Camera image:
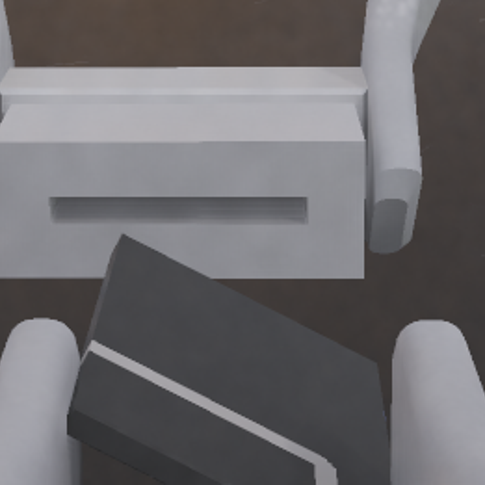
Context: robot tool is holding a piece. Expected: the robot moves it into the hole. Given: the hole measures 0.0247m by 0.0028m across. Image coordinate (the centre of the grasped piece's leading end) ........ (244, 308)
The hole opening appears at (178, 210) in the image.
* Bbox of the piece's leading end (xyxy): [111, 232, 376, 382]
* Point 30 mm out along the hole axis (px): (164, 339)
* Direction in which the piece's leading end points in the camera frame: [0.06, -0.18, 0.98]
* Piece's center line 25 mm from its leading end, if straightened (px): (247, 451)
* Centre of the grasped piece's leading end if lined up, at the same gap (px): (170, 285)
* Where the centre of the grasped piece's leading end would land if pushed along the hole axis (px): (242, 229)

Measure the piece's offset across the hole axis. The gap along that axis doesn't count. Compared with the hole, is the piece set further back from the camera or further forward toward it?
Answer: Further back

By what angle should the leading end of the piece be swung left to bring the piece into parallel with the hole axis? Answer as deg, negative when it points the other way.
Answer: 1.6

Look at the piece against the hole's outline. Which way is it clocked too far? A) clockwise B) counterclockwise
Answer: A

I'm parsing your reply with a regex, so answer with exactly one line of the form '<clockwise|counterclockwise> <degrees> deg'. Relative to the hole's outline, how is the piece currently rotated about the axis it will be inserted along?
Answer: clockwise 27.8 deg

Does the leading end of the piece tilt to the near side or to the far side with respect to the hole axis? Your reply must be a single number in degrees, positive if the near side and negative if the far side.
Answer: 0.0

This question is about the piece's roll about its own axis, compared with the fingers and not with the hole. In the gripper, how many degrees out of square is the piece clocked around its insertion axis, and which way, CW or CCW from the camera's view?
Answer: 27.8° CW

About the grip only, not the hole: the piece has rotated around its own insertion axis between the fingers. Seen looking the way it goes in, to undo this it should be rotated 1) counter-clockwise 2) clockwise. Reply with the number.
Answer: 1
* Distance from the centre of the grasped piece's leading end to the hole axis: 6.5 mm
